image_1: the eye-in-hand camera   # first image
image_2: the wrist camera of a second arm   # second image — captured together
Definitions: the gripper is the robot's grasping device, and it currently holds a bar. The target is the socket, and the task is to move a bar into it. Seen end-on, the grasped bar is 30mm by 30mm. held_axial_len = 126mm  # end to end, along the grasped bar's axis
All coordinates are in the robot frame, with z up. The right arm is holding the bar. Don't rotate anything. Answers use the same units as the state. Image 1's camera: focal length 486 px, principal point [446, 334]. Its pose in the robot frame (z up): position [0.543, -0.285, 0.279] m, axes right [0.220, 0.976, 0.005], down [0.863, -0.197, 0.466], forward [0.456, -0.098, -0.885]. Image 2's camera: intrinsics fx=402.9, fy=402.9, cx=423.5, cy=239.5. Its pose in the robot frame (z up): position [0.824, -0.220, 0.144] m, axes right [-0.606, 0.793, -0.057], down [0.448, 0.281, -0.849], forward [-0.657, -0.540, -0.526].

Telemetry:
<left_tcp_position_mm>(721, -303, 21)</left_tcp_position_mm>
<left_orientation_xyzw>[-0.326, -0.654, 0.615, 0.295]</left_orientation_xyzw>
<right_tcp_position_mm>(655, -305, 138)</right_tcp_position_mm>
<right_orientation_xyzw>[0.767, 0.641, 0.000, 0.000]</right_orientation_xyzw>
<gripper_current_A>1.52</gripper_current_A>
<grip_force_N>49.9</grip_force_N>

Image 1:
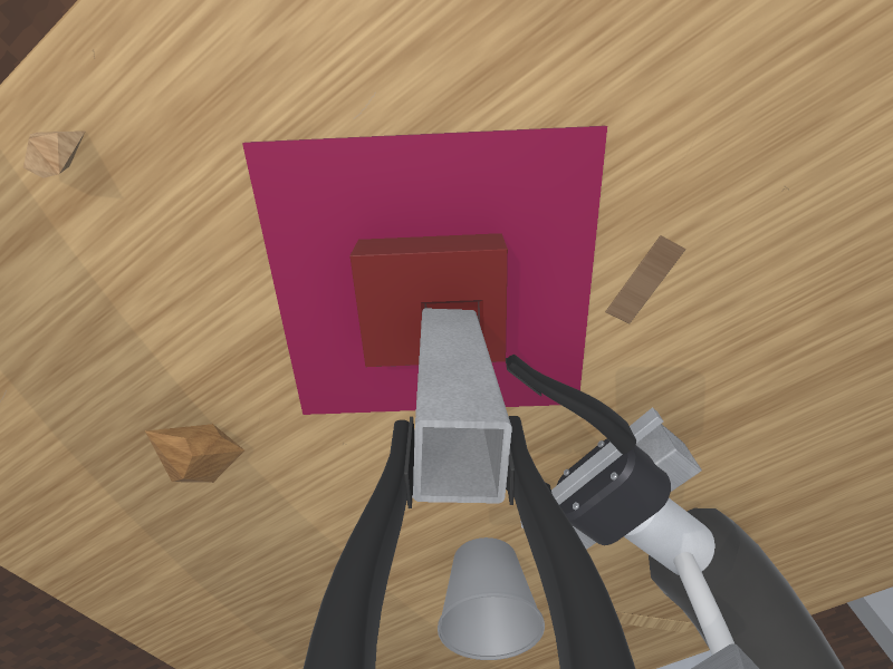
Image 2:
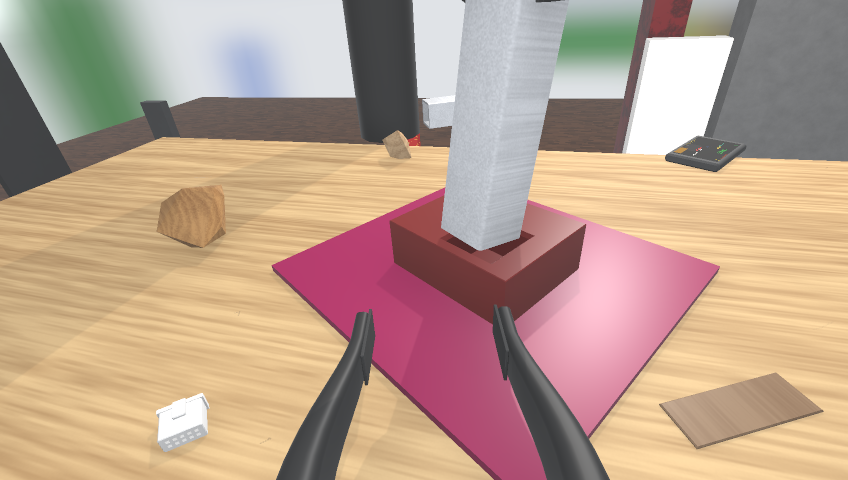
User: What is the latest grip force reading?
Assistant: 49.9 N
